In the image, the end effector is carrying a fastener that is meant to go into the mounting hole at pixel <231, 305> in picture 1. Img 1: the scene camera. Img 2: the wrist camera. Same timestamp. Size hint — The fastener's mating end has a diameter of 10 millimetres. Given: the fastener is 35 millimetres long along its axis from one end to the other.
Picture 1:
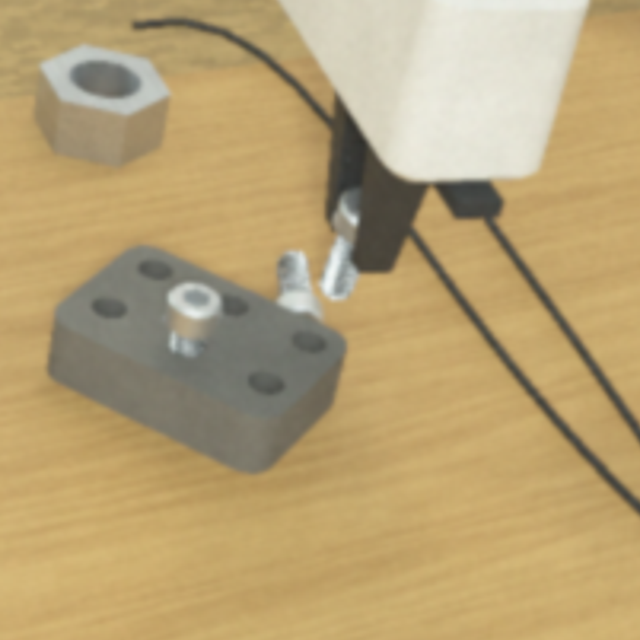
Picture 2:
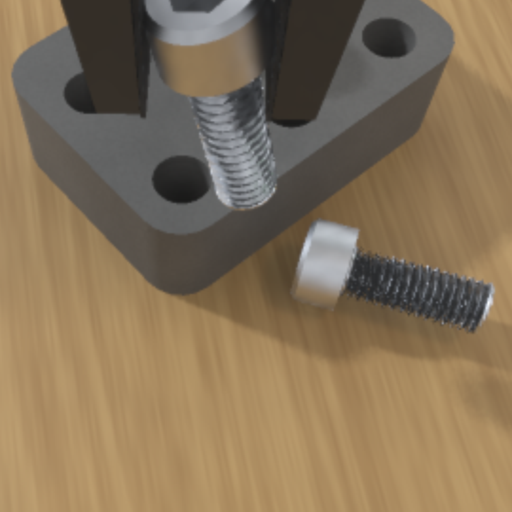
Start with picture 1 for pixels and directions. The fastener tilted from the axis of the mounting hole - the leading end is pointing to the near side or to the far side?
Far side
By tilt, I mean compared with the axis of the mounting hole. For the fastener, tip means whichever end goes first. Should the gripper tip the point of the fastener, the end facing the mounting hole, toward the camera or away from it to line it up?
Toward the camera
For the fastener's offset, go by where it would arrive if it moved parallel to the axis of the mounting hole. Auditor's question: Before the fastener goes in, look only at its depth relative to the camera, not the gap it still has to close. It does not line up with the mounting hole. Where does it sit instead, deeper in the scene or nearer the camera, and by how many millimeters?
Deeper in the scene, 4 mm
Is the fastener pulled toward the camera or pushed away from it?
pushed
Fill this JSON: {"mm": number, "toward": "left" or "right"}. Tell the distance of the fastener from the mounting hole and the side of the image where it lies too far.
{"mm": 29, "toward": "right"}
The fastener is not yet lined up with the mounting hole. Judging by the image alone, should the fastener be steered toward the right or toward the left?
Toward the left
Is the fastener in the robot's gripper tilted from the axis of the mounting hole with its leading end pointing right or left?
Left
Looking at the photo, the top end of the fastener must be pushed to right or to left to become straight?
left
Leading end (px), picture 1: x=335, y=287
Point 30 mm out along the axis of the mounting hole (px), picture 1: x=249, y=219
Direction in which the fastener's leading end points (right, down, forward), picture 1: [-0.22, 0.57, 0.79]
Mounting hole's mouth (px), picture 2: x=290, y=105
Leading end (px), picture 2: x=246, y=186
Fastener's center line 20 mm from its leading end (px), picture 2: x=224, y=86
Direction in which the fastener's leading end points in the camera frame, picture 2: [0.23, 0.37, 0.90]
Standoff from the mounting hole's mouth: 0.011 m
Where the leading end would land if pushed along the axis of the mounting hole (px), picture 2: x=241, y=228
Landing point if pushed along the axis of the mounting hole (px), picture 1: x=328, y=318
